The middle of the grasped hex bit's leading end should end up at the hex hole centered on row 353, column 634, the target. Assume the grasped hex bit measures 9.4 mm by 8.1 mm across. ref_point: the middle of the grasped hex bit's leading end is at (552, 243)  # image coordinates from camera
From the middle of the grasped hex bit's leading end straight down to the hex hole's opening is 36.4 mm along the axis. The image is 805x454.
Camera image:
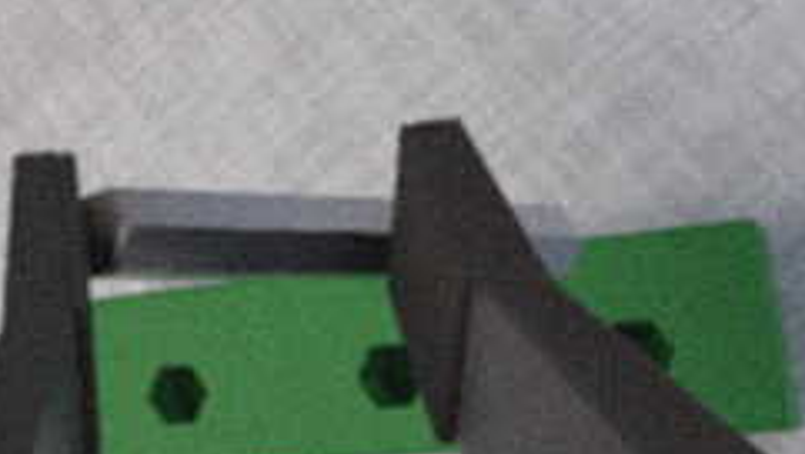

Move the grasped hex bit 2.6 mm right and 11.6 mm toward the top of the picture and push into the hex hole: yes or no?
No. That move goes the wrong way. Swing the grasped hex bit's rear end 29.7° right, pivoting on its tip. Shift the grasped hex bit 2.6 mm right and 11.6 mm toward the bottom of the picture. Then guide it straight in.
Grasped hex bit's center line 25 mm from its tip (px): (392, 240)
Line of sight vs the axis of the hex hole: 8.6°
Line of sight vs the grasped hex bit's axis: 40.6°
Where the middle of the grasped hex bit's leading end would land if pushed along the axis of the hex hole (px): (607, 266)
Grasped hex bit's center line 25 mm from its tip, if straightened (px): (502, 222)
